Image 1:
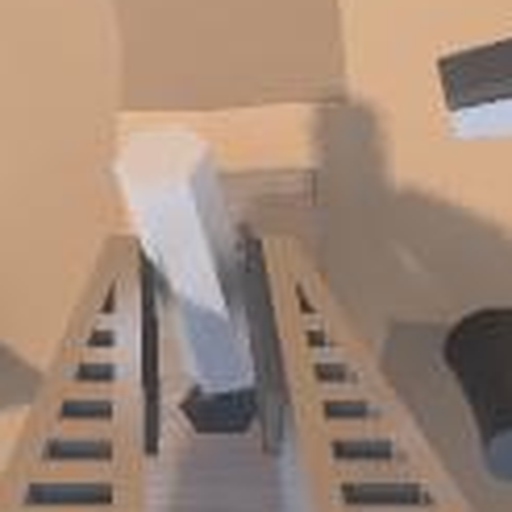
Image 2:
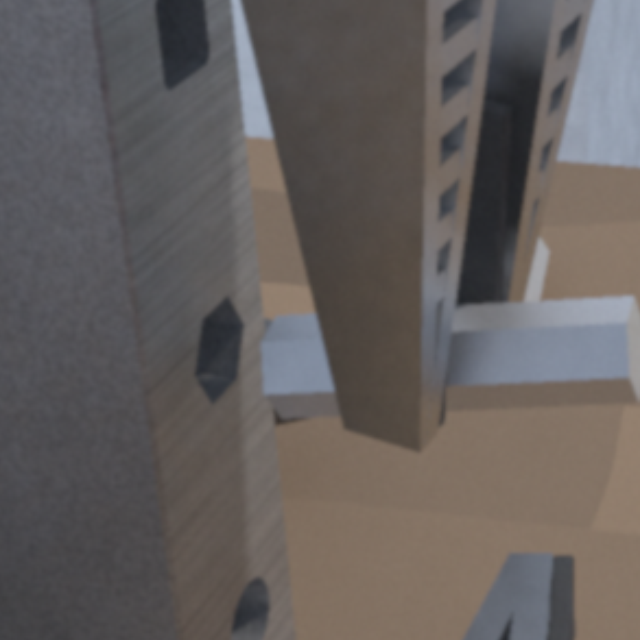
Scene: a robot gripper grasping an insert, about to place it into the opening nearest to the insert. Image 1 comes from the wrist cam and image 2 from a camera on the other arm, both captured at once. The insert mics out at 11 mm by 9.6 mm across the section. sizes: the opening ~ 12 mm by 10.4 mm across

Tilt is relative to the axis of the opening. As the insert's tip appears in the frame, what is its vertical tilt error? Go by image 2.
Tip tilted down
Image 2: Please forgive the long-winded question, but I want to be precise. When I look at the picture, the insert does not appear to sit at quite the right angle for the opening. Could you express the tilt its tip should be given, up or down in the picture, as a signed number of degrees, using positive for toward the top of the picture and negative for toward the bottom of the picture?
+10.5°
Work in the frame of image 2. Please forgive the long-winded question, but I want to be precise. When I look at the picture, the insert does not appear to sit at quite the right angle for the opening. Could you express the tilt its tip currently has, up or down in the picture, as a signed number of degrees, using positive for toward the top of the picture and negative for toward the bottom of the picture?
-10.5°
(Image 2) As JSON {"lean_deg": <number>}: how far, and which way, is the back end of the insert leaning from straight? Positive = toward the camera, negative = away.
{"lean_deg": -2.3}
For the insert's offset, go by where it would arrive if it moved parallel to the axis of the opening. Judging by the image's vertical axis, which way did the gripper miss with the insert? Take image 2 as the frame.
Down
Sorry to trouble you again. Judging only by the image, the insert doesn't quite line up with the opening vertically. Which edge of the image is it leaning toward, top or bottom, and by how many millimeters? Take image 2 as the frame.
Bottom, 0.9 mm
